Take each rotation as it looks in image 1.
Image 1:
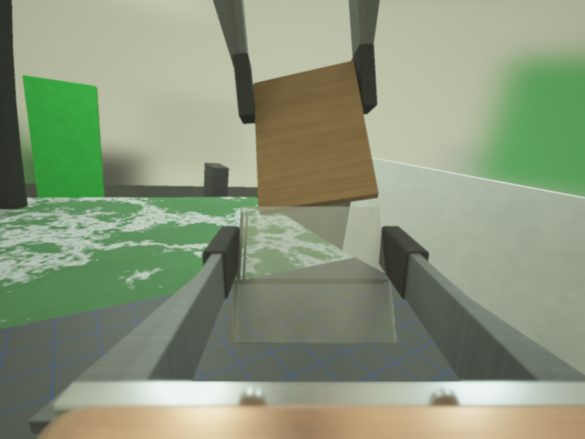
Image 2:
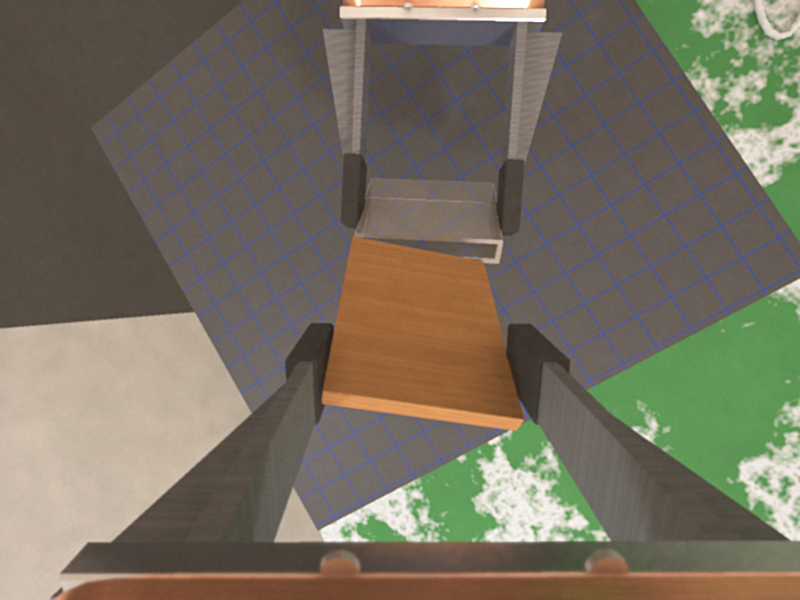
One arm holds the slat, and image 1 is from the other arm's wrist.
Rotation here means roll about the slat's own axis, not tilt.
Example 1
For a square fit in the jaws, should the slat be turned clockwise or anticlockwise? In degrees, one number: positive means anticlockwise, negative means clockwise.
-12

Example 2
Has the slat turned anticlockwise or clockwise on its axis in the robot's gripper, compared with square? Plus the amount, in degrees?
12 degrees anticlockwise
